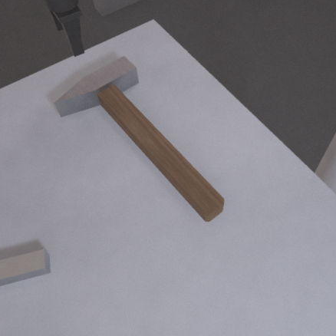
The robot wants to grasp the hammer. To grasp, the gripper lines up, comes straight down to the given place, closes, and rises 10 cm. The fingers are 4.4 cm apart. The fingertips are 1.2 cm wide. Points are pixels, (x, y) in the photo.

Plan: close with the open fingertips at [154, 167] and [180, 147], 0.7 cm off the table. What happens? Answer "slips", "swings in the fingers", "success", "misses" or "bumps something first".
swings in the fingers
